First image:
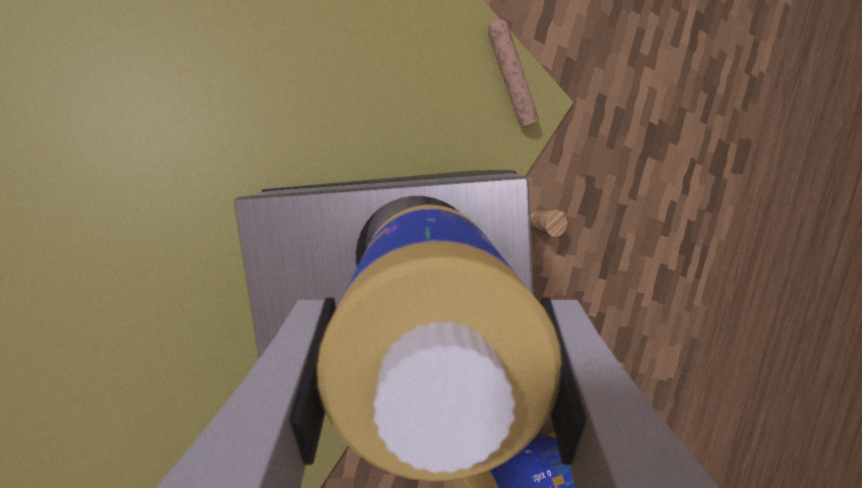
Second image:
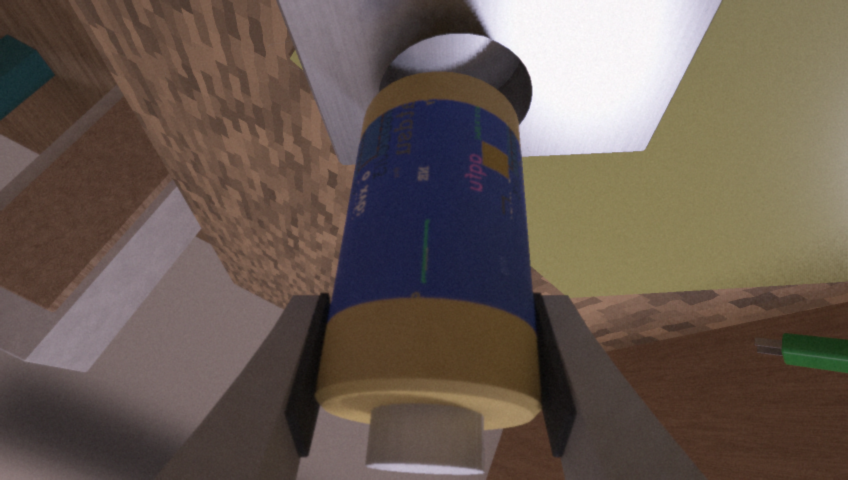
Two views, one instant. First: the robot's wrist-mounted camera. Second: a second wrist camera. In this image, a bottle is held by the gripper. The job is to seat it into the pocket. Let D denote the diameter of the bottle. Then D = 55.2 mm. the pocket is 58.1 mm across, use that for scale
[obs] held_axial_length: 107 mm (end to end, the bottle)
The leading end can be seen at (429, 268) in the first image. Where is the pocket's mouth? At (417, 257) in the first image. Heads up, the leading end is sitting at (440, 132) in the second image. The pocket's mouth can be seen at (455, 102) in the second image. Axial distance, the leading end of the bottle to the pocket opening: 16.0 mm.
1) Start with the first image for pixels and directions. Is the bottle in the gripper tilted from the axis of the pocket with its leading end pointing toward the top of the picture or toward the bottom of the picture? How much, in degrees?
up, 1 degree

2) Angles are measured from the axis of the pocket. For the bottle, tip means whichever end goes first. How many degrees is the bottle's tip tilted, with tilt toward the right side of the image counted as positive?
-3°
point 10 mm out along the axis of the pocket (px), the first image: (416, 262)
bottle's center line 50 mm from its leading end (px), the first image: (433, 308)
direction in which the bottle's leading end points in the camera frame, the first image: [-0.05, -0.21, 0.98]
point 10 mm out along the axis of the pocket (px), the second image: (455, 122)
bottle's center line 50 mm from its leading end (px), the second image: (435, 253)
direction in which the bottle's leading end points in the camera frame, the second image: [0.05, -0.85, 0.52]
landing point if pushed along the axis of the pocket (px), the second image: (440, 101)
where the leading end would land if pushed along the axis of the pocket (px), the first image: (429, 259)
